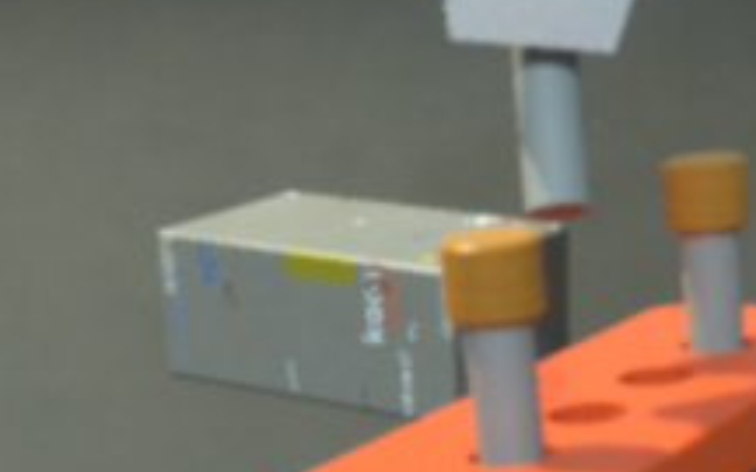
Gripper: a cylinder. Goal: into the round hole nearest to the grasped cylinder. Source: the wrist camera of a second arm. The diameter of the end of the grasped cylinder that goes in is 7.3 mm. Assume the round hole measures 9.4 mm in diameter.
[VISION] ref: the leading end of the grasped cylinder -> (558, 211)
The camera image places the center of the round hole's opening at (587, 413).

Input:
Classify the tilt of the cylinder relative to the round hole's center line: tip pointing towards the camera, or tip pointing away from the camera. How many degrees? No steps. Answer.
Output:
23.6 degrees towards

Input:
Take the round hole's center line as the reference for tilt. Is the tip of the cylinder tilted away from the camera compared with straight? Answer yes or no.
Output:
no

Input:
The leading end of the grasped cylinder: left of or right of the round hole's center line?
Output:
left

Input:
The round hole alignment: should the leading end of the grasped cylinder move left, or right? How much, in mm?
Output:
1.3 mm right
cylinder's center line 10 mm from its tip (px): (551, 123)
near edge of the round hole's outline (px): (588, 424)
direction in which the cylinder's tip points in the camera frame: [0.08, 0.99, -0.08]
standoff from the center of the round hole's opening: 22.7 mm
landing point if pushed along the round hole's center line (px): (576, 409)
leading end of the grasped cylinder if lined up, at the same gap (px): (570, 213)
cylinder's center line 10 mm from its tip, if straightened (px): (550, 120)
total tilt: 23.6 degrees
